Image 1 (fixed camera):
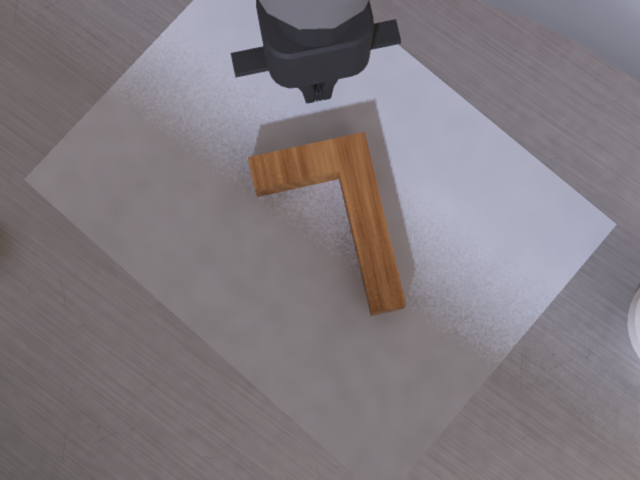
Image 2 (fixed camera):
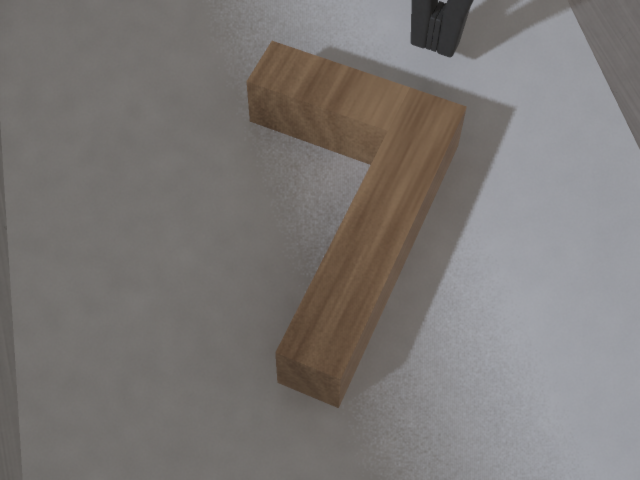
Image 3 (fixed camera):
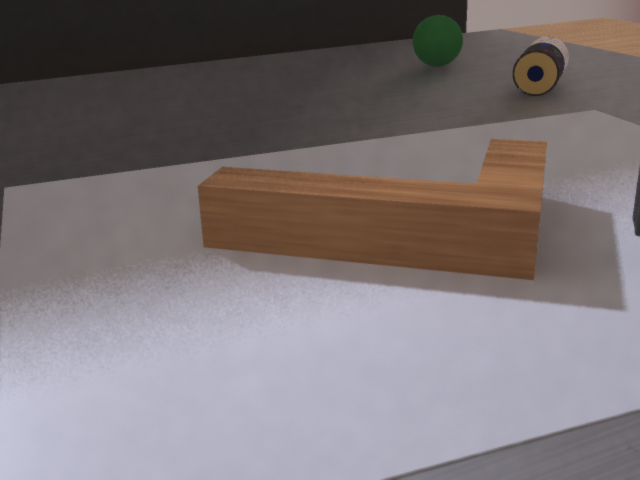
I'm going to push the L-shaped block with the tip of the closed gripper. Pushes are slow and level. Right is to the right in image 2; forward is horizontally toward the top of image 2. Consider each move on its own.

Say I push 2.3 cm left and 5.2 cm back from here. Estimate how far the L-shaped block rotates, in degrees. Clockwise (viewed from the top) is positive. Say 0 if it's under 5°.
0

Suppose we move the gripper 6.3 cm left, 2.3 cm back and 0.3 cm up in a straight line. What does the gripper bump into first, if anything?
The L-shaped block

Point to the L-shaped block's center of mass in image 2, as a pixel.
(359, 192)

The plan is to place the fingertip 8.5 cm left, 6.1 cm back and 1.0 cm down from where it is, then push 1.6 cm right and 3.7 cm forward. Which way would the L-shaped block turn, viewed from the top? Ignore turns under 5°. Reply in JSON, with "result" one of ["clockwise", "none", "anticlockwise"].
{"result": "clockwise"}

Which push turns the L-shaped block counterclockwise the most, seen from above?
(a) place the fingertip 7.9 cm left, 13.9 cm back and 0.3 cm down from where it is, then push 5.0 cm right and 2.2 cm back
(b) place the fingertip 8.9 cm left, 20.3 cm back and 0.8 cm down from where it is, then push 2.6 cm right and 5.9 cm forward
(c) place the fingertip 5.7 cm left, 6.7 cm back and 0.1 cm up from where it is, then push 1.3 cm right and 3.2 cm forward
(a)

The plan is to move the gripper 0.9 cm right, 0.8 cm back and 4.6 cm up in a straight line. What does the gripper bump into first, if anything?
Nothing

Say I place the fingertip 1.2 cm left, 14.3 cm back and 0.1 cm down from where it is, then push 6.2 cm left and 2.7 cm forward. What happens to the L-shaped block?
It slides, and turns clockwise by about 35° (seen from above).

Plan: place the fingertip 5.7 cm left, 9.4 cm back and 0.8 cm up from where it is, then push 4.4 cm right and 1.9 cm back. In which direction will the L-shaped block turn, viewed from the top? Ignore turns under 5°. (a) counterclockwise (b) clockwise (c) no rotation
a

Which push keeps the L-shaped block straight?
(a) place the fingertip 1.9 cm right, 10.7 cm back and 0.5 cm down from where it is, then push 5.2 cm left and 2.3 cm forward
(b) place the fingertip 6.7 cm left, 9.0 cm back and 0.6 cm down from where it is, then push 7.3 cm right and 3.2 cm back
(a)

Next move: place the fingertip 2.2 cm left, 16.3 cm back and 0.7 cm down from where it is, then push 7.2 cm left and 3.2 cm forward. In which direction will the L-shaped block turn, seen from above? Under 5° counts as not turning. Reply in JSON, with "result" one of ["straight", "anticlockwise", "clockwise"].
{"result": "clockwise"}
